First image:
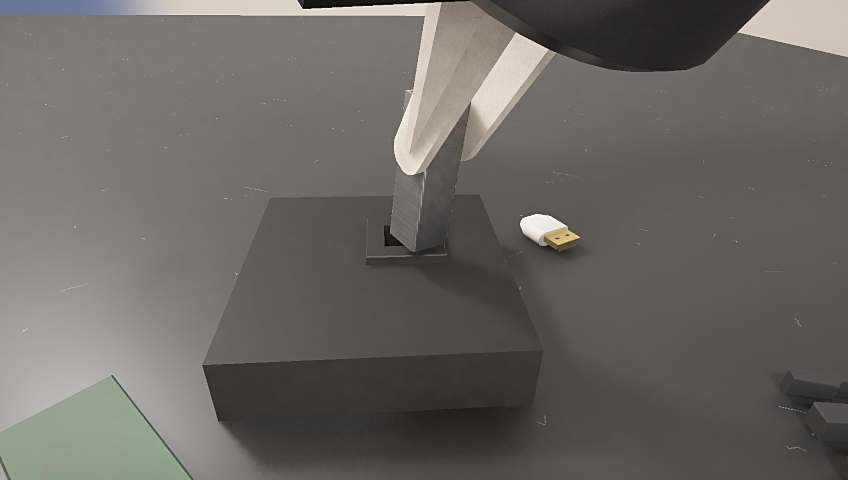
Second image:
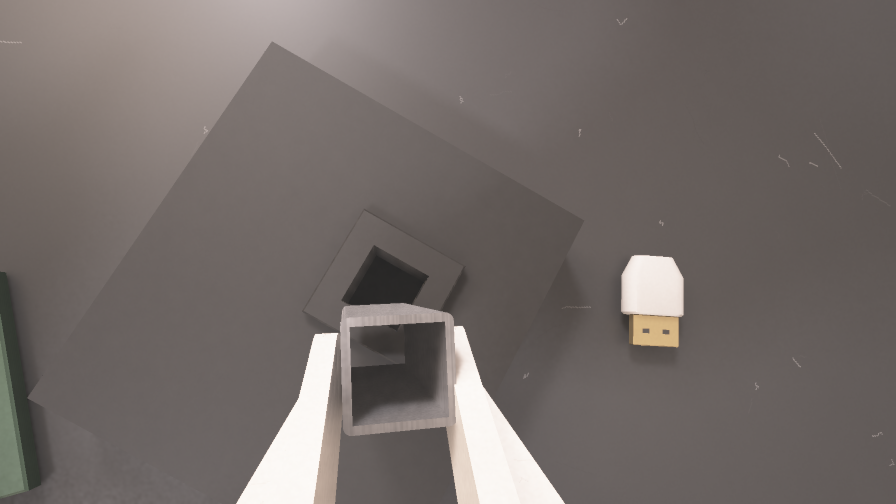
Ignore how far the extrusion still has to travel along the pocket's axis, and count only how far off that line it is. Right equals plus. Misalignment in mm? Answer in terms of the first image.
4.8 mm
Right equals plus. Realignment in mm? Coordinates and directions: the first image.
-4.8 mm
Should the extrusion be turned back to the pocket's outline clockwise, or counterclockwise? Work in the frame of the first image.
clockwise
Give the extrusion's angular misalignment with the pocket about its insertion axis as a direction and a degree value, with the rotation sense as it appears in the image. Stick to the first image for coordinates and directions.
anticlockwise 32 deg
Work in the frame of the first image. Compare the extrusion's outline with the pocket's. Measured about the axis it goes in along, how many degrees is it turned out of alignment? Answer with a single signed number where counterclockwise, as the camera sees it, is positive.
+32 degrees
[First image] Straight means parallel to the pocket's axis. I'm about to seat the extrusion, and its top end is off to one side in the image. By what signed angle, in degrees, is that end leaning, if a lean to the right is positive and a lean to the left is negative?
6°
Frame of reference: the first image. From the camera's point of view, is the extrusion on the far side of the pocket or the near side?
The near side
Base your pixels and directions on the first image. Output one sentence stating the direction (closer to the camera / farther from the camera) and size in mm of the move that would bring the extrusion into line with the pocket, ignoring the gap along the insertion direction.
Move it 10.7 mm farther from the camera.
